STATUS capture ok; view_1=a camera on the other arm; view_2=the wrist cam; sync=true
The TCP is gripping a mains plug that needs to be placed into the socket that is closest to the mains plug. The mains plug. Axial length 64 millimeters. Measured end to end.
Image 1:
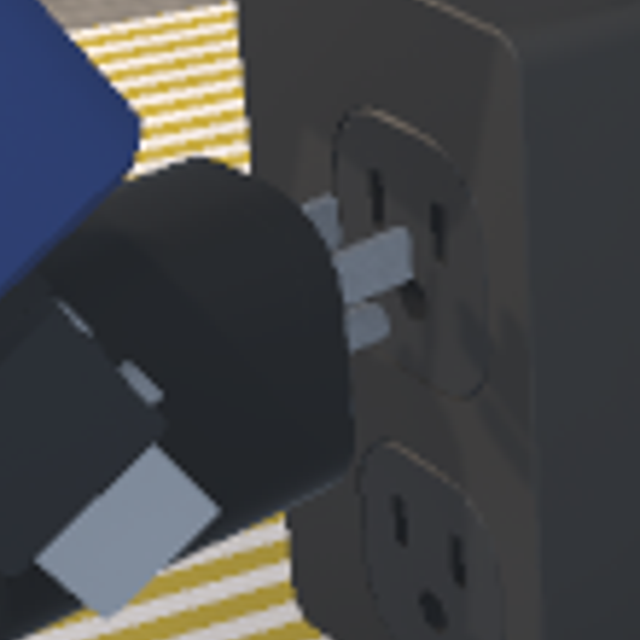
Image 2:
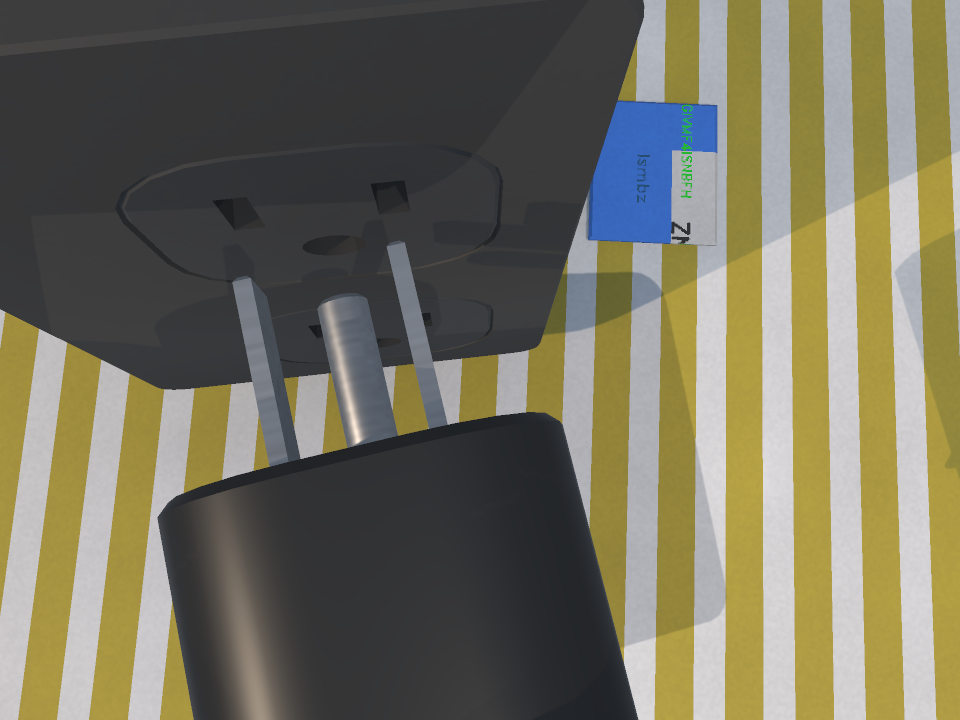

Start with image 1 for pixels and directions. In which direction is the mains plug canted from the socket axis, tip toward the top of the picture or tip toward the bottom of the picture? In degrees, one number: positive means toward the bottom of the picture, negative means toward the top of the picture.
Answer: -4
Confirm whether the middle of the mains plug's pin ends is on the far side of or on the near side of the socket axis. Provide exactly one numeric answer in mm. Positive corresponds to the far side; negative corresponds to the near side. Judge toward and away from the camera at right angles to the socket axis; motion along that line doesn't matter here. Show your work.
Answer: Image 1: tip at (375, 274), socket at (410, 254)
Image 2: tip at (332, 283), socket at (325, 225)
Let g be the gap along the axis, d the offset away from image 1's camera, and s the offset downward in image 1
s ≈ 0.9 mm
In image 1 it looks 4.6 mm out along the axis: 0.87 g + 0.49 d = 4.6
In image 2 it looks 0.2 mm across the axis (right is positive): -0.8 d + 0.6 s = 0.2
Solving: g = 5.0 mm, d = 0.4 mm
Answer: 0.4
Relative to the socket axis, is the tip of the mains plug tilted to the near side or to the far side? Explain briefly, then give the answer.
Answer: If it were straight, the mains plug would be seen about 61° from end-on
It's seen about 56° from end-on
Its back end leans 61 - 56 = 5° to the near side, so its tip points to the far side
Answer: Far side
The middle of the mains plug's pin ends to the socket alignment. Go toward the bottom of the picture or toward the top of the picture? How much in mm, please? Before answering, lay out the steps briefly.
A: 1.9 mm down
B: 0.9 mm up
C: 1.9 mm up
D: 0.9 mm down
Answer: Tip at (375, 274), socket at (410, 254)
Gap along the axis ≈ 5.1 mm
Pushed straight in, it lands at (410, 262)
Its miss has a component of 7.3 px toward the bottom of the picture
Scale that way ≈ 8.42 px/mm
Offset = 7.3 / 8.42 = 0.9 mm
Answer: B
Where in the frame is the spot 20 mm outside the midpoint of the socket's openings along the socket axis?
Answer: (266, 302)
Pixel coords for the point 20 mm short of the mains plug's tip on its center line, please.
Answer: (241, 331)
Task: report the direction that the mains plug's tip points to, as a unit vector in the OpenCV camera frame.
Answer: [0.65, -0.39, 0.65]
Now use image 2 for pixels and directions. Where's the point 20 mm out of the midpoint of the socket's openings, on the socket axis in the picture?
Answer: (344, 449)
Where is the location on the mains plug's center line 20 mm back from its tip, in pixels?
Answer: (381, 504)
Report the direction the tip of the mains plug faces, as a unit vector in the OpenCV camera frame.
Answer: [-0.23, -0.96, 0.17]
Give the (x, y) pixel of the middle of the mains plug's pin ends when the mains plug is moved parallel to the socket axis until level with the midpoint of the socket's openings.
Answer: (327, 229)
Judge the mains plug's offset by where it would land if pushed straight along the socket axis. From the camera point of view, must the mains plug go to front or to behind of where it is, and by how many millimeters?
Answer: To front, 0.9 mm
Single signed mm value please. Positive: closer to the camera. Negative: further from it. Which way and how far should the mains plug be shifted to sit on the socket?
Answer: 0.9
